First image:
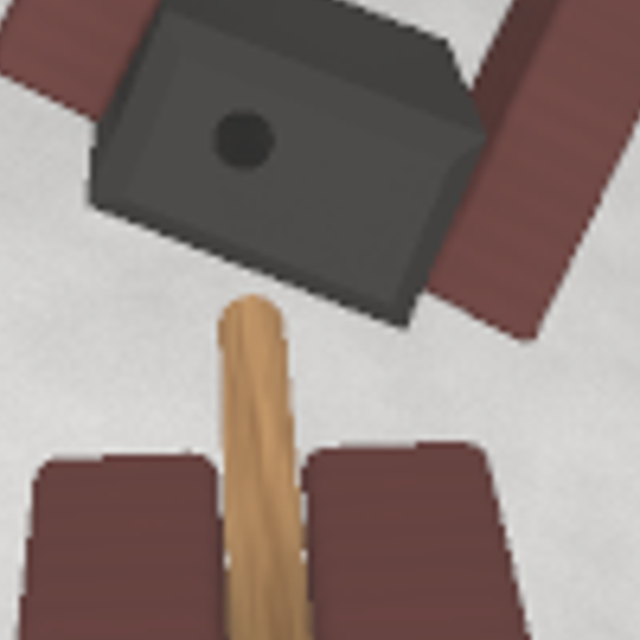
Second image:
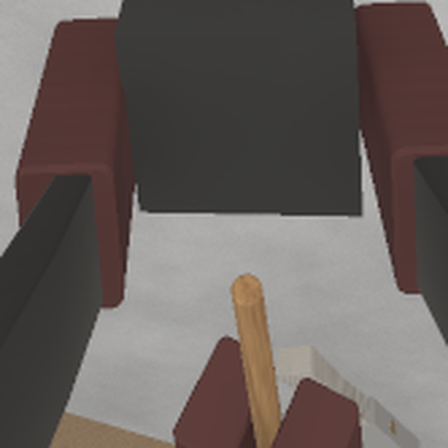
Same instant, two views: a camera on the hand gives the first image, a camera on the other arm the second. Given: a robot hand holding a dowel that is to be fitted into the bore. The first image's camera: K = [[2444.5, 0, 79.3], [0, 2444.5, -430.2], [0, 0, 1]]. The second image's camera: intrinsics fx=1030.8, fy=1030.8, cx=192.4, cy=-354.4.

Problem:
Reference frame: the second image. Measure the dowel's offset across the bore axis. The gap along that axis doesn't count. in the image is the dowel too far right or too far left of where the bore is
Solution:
too far right
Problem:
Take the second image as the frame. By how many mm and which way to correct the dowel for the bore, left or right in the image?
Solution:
2.1 mm left
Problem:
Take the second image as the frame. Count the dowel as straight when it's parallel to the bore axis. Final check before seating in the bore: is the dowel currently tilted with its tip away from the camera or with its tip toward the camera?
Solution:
It is tilted with its tip 4° toward the camera.
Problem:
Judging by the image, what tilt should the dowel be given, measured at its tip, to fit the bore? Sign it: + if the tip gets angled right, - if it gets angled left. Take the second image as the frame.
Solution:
2°
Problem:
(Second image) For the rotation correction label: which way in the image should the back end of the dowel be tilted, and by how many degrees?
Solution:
Left, 2°
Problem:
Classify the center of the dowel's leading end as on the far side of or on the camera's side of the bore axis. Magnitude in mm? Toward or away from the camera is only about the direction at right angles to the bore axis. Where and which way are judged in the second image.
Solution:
4.0 mm to the far side
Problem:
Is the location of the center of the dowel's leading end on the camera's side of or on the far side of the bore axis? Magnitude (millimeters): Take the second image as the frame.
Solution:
4.0 mm to the far side
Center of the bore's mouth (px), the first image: (243, 140)
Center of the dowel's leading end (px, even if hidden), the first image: (251, 323)
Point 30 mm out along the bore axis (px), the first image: (257, 287)
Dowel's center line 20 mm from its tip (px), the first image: (261, 484)
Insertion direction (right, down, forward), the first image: [0.04, -0.08, 1.00]
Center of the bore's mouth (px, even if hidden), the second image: (219, 181)
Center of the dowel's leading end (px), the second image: (246, 288)
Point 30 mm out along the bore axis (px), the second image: (236, 344)
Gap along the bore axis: 24.7 mm
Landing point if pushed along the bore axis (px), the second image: (233, 154)
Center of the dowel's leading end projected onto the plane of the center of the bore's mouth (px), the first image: (241, 198)
